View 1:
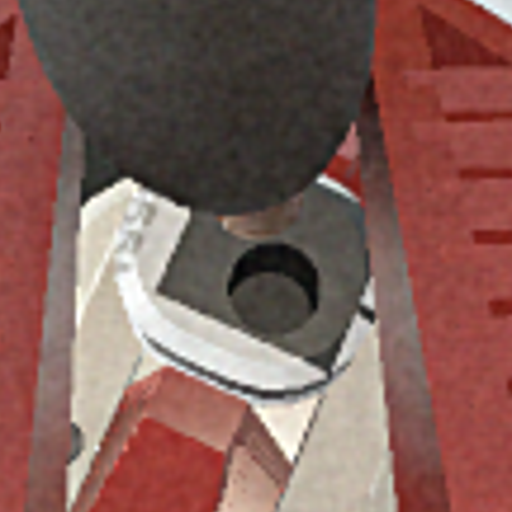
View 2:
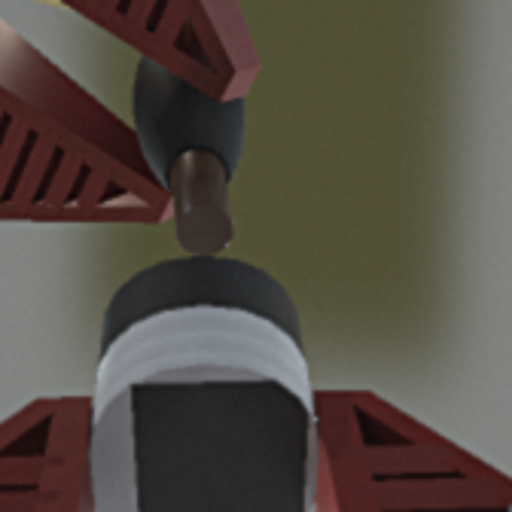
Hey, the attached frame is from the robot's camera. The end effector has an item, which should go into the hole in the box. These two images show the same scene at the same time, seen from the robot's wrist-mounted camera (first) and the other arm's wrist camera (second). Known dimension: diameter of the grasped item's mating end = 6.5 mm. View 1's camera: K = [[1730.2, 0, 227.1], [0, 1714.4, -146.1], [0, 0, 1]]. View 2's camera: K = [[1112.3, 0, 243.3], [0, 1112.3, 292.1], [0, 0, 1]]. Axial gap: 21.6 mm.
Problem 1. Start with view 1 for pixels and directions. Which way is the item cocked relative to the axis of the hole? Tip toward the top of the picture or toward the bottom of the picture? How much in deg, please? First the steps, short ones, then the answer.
Tip at (257, 193)
30 mm back along its center line: (224, 78)
If it were straight, that would be at (269, 76)
The difference has a component of 1.6 px toward the bottom of the picture
At about 18.23 px/mm, that's 1.6 / 18.23 = 0.1 mm
Its tail end leans asin(0.1 / 30) = 0° that way
Answer: 0°
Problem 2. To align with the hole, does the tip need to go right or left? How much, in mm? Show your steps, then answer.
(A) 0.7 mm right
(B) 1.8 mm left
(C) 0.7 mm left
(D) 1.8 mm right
Tip at (257, 193), hole at (274, 288)
Gap along the axis ≈ 21.6 mm
Pushed straight in, it lands at (251, 248)
Its miss has a component of 23.1 px left
Scale that way ≈ 12.5 px/mm
Offset = 23.1 / 12.5 = 1.8 mm
Answer: D
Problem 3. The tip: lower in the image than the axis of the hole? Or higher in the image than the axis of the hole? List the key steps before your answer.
Tip at (257, 193), hole at (274, 288)
Gap along the axis ≈ 21.6 mm
Pushed straight in, it lands at (251, 248)
Its miss has a component of 39.9 px toward the top of the picture
Scale that way ≈ 12.58 px/mm
Offset = 39.9 / 12.58 = 3.2 mm
Answer: higher
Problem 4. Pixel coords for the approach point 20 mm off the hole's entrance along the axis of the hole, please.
(283, 243)
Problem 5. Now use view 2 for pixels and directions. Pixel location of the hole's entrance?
(186, 323)
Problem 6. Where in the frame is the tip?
(204, 231)
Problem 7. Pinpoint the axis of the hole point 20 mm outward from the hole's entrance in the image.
(184, 215)
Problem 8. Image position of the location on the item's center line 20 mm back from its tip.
(195, 160)
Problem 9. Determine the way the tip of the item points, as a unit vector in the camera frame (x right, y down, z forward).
[0.09, 0.49, -0.87]
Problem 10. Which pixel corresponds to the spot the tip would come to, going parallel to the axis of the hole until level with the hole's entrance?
(209, 348)
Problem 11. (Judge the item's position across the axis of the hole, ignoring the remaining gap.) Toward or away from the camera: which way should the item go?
Toward the camera
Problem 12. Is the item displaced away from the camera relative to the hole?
Yes
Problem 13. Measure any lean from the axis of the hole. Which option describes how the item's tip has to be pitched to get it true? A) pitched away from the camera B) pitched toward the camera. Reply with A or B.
A
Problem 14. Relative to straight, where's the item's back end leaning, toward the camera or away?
It's leaning away from the camera.
